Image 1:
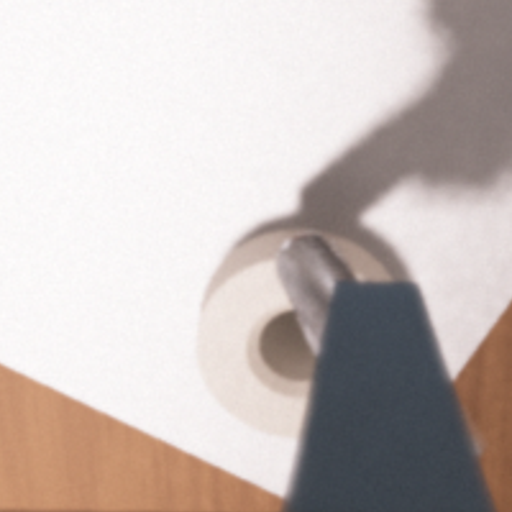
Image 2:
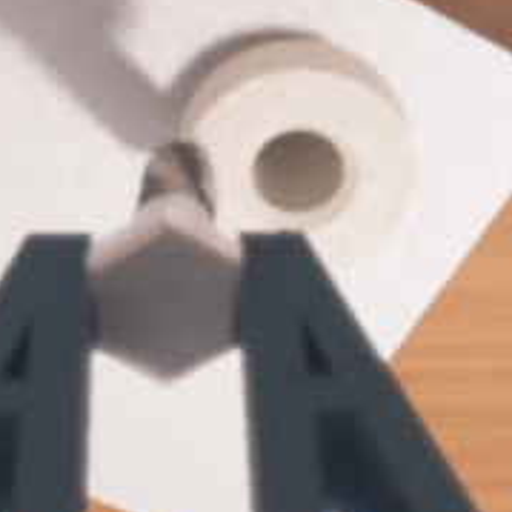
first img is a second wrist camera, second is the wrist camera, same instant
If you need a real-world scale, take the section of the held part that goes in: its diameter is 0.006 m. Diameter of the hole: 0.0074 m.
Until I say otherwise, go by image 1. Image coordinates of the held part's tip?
[308, 262]

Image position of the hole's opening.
[300, 351]

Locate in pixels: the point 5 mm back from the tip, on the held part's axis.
[322, 288]

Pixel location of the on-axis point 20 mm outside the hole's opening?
[292, 480]

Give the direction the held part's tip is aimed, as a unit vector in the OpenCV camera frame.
[-0.29, -0.54, 0.79]

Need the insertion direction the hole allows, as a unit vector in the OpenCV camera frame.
[-0.04, -0.59, 0.81]

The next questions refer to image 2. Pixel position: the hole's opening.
[298, 178]

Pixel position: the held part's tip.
[180, 176]

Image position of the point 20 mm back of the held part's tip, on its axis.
[171, 249]

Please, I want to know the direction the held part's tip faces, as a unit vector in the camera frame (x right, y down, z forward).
[0.00, -0.36, 0.93]

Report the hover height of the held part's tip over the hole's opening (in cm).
0.08

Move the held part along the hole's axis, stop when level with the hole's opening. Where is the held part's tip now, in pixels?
[180, 171]

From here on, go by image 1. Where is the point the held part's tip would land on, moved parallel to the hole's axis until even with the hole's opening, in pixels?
[308, 258]

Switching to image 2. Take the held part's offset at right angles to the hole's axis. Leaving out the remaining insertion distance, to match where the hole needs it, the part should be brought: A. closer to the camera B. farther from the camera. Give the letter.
B

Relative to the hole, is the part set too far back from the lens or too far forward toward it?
Too far forward toward the lens, 1.4 mm.

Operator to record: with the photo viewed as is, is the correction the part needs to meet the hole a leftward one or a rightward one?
Rightward

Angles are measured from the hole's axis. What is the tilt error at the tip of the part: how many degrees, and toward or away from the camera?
14.7° away from the camera

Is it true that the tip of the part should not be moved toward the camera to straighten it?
No

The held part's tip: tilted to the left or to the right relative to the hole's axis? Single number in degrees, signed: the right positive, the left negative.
1.2

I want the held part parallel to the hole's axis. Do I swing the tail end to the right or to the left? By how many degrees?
1.2 degrees right
